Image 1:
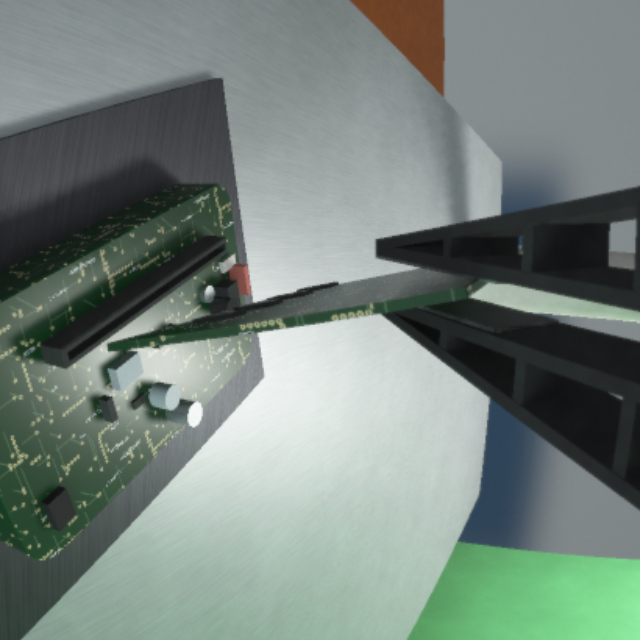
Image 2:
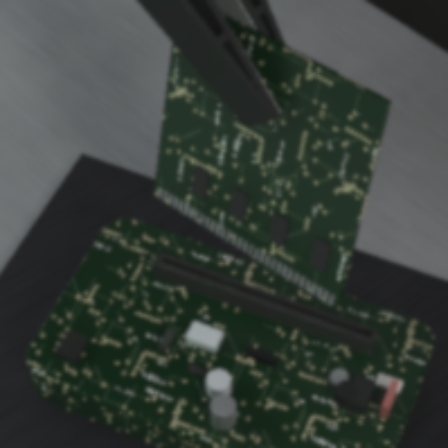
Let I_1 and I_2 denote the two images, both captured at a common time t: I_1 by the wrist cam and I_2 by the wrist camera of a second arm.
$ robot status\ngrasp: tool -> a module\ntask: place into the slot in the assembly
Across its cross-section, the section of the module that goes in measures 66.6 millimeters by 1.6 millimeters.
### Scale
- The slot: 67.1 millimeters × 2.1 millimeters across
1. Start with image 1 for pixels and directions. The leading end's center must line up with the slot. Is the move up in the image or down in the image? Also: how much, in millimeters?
up, 4.3 mm
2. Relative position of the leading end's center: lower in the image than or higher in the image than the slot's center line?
lower
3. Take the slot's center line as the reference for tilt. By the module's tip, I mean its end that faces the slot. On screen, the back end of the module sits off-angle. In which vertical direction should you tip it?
Down
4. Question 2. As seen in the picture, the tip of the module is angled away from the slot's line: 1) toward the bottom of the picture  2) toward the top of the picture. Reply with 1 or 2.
1
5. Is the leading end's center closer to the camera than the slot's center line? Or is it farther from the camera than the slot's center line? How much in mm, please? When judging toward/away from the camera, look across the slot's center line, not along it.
closer, 5.9 mm
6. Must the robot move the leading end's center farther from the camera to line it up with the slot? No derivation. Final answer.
yes
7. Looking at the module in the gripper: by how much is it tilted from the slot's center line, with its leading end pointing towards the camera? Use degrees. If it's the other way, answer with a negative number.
-6.2
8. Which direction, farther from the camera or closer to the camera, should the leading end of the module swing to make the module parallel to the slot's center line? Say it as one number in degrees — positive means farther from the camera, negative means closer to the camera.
-6.2
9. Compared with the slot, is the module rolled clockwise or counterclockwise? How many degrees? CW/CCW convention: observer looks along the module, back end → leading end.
clockwise, 16.6°
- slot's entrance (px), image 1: [158, 293]
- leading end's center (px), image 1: [211, 318]
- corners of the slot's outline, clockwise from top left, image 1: [69, 350], [223, 243], [224, 250], [72, 359]
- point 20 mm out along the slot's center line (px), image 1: [226, 301]
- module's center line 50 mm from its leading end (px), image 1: [423, 281]
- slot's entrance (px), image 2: [264, 296]
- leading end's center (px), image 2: [242, 249]
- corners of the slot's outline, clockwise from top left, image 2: [165, 257], [370, 331], [367, 336], [162, 262]
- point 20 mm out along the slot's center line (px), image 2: [267, 255]
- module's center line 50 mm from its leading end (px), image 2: [269, 99]
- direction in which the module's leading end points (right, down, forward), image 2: [-0.20, 0.79, 0.58]
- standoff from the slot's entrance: 20.1 mm
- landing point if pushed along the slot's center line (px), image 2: [240, 290]
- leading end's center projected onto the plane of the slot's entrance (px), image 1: [141, 308]
